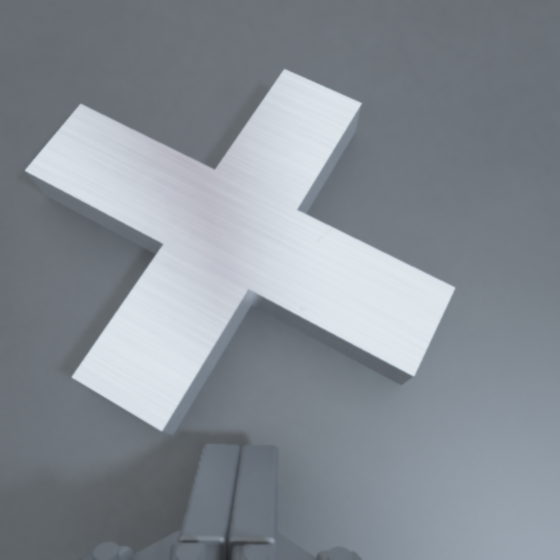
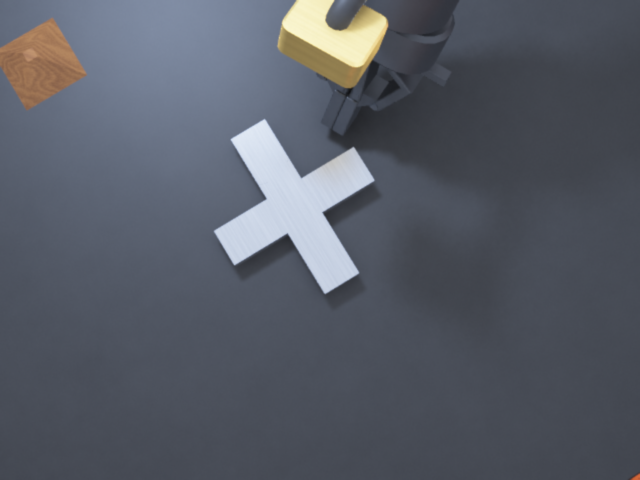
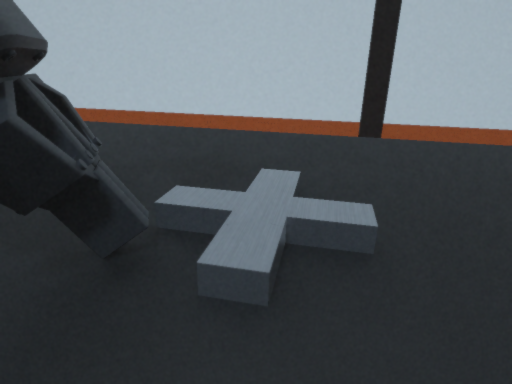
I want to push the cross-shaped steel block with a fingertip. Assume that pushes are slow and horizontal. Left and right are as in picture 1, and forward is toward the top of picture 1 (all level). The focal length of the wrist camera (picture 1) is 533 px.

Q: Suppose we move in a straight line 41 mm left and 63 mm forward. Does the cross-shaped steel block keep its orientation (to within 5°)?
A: No.
